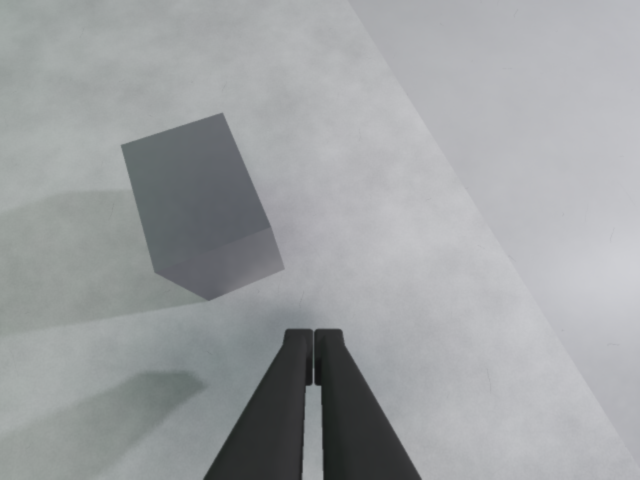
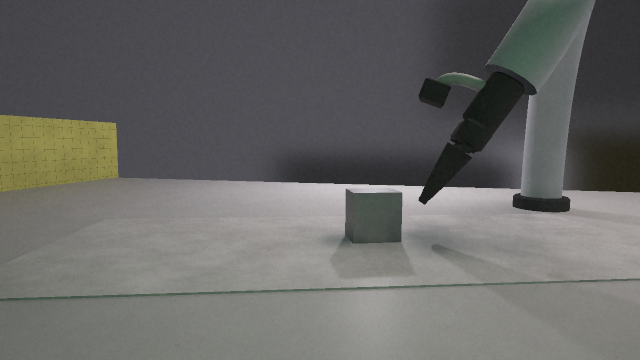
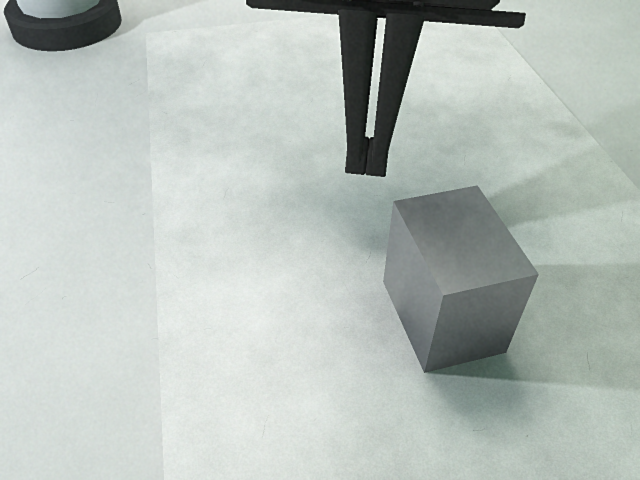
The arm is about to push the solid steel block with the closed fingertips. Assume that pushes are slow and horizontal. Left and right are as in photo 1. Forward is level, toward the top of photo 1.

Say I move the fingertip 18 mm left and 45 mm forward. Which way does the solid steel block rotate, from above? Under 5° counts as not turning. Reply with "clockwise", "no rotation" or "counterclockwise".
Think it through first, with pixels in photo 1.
The push goes from [313, 340] to [271, 228].
In photo 1, it goes mostly up.
The center of mass is at [215, 216]. Projected to the push's height, it's at [207, 205].
The push's line passes right of the center of mass.
Pushing up, right of the center of mass, turns it counterclockwise.
Answer: counterclockwise

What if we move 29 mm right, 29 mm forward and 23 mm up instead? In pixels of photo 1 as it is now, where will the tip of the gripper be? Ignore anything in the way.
[402, 246]
